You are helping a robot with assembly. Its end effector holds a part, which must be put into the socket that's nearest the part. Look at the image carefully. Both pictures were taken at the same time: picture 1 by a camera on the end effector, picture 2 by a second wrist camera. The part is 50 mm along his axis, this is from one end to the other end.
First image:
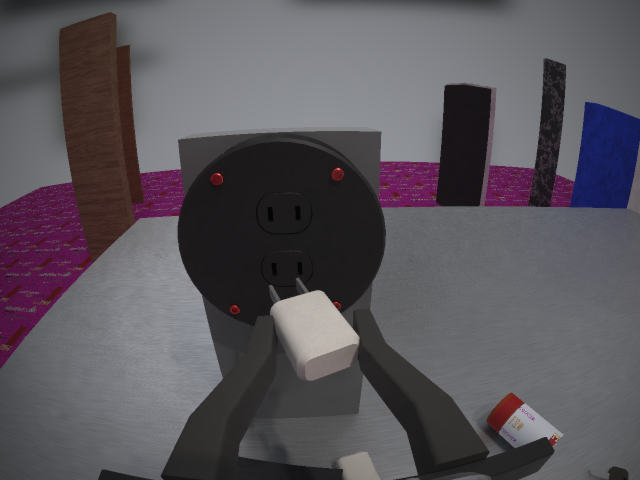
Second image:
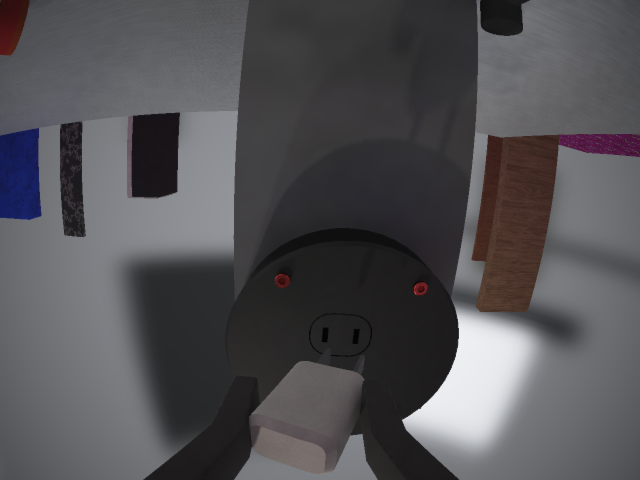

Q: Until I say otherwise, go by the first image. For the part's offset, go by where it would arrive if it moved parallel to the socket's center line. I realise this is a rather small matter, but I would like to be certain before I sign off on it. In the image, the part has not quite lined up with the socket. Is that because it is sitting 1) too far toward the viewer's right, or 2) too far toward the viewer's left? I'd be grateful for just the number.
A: 2
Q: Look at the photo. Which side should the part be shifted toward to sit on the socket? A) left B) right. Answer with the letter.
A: B
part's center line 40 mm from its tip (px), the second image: (301, 427)
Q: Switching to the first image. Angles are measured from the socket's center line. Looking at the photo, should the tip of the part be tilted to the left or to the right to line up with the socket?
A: To the right.
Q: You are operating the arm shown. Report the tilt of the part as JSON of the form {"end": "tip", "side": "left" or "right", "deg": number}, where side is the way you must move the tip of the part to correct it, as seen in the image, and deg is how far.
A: {"end": "tip", "side": "right", "deg": 20}
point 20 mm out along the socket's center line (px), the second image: (343, 364)
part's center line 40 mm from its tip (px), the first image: (320, 344)
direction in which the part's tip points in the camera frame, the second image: [0.35, -0.16, 0.92]
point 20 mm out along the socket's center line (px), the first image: (286, 291)
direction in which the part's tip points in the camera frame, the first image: [-0.41, -0.41, 0.81]
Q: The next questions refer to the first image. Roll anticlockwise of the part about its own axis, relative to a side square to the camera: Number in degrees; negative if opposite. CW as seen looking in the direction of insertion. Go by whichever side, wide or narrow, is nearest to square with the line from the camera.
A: -20
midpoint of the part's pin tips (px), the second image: (345, 358)
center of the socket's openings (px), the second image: (340, 335)
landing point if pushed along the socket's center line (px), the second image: (343, 335)
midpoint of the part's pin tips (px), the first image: (284, 286)
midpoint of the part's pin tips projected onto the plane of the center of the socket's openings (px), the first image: (284, 269)
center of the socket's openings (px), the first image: (287, 269)
